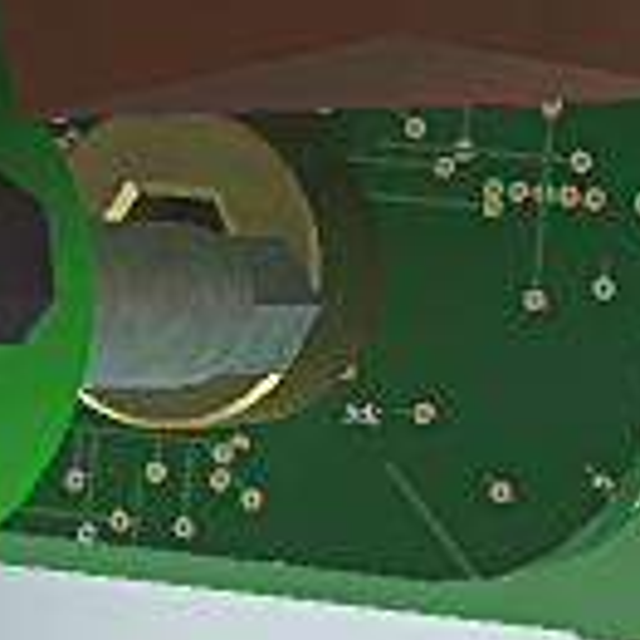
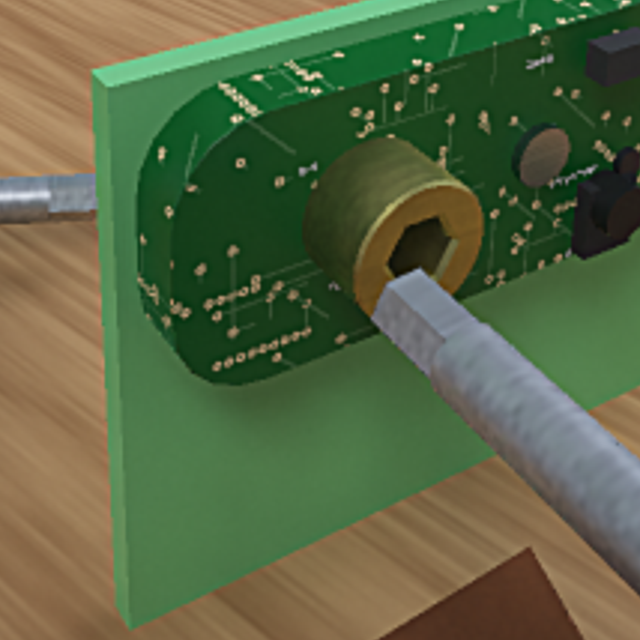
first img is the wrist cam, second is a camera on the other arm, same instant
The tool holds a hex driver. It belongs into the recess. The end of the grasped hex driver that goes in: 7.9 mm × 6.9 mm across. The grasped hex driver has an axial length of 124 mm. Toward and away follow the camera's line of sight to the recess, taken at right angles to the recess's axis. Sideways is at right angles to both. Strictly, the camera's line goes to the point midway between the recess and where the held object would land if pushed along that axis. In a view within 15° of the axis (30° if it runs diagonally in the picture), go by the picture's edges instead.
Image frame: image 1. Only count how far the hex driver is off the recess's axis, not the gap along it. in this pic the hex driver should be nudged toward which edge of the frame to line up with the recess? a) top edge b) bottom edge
a
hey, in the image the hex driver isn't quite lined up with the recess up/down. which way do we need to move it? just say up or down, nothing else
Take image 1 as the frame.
up
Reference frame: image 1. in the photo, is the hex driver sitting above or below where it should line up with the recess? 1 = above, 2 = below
2
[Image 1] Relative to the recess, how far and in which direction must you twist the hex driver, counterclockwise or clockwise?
Twist it 5° clockwise.
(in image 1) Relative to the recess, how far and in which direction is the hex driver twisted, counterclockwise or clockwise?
It's twisted 5° counterclockwise.
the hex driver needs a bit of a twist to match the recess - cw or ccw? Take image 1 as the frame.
cw
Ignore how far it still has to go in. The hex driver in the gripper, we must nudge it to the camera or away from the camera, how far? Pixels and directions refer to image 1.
Away from the camera, 7 mm.
